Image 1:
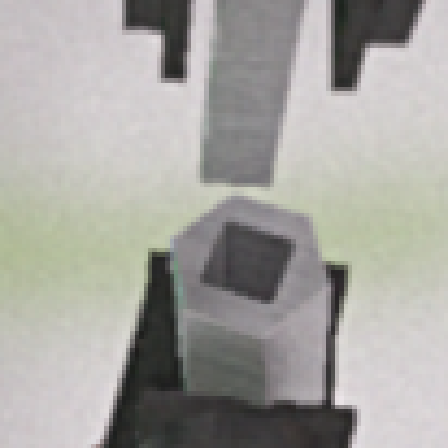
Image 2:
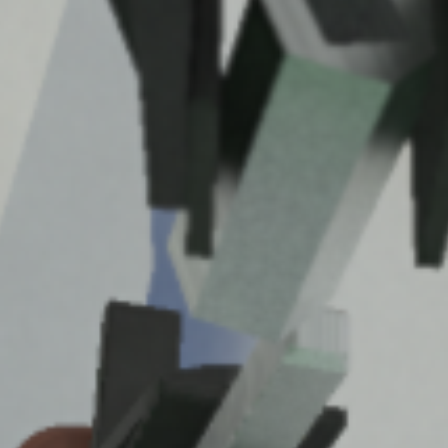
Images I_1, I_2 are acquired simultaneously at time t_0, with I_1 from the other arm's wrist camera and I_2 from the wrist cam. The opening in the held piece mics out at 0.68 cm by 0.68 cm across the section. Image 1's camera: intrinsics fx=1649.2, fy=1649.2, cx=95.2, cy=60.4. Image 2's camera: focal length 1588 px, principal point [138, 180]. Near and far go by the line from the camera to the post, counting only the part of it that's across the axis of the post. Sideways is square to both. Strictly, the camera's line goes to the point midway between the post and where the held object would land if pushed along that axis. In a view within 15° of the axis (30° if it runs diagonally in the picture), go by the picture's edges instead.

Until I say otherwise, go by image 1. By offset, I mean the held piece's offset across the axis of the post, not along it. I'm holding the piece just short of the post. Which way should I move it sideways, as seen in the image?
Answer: Left.

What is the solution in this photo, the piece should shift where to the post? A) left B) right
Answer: A

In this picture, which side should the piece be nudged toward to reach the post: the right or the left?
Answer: It should be nudged toward the left.

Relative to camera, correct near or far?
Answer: Far

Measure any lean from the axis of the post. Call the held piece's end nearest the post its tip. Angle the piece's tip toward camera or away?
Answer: toward

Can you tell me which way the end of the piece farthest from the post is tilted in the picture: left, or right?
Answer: Right

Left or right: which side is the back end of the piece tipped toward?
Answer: Right
